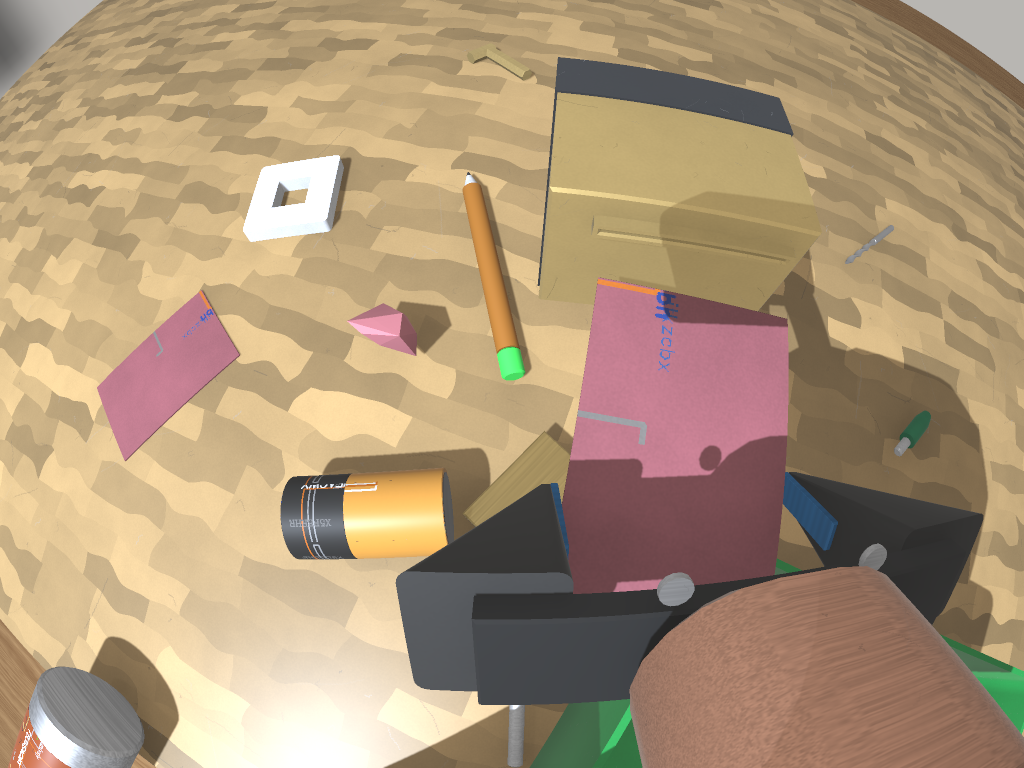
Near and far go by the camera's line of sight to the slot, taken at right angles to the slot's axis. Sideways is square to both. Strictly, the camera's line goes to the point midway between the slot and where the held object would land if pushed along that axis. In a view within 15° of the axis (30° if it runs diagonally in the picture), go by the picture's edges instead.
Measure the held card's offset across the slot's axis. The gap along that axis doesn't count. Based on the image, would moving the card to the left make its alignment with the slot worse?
Yes
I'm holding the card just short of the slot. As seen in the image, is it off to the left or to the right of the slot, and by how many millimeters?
To the left, 2 mm
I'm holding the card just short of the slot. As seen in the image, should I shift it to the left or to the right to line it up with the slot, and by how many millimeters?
To the right, 2 mm
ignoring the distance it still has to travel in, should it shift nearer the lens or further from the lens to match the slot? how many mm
nearer the lens, 5 mm
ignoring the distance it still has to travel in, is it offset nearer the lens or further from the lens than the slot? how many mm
further from the lens, 5 mm
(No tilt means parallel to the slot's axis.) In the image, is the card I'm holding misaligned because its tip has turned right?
Yes
